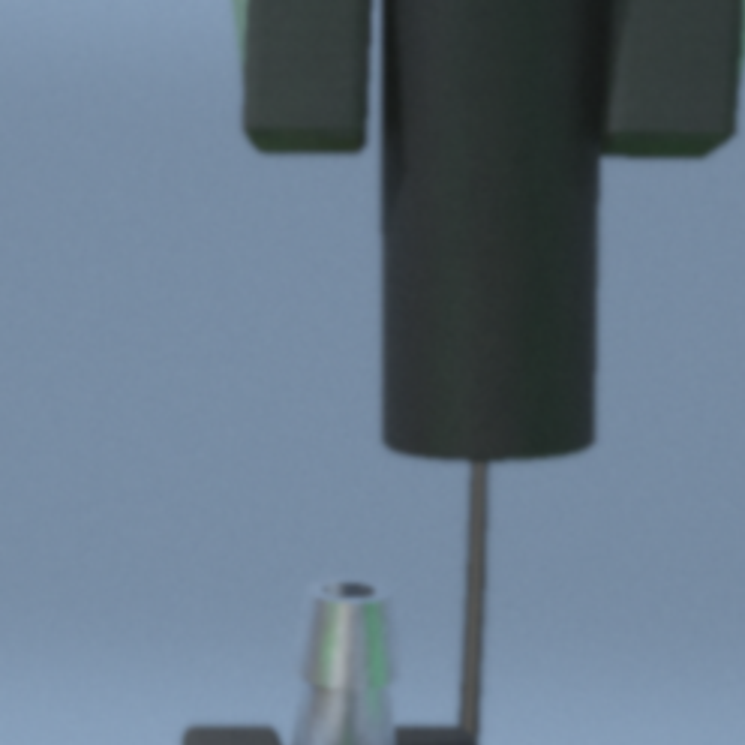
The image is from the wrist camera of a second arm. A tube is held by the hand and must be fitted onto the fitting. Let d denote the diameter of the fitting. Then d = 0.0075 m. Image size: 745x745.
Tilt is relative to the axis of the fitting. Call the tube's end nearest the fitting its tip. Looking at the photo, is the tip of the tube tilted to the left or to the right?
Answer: To the right.
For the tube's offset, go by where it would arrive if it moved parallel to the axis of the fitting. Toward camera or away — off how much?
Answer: 8.5 mm toward the camera.
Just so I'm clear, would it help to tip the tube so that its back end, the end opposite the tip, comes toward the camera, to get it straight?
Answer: Yes
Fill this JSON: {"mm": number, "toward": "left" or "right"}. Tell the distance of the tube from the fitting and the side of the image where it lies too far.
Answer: {"mm": 8.3, "toward": "right"}
